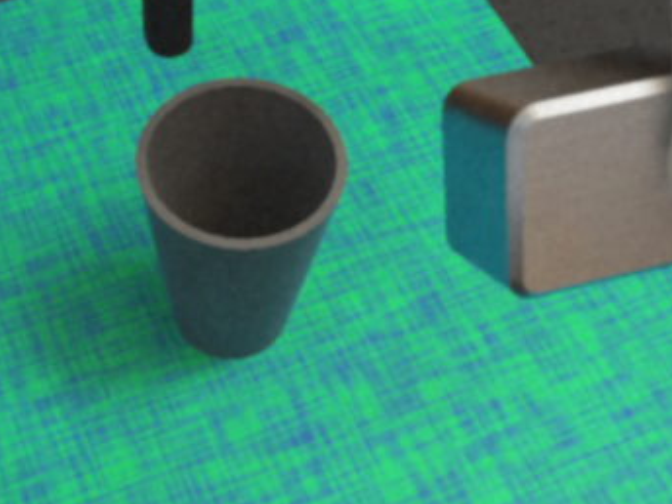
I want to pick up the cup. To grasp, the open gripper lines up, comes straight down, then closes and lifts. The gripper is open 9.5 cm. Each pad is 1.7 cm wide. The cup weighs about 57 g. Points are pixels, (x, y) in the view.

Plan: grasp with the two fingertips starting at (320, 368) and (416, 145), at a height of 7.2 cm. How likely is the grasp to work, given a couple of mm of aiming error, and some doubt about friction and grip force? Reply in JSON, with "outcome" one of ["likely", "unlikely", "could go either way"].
{"outcome": "unlikely"}
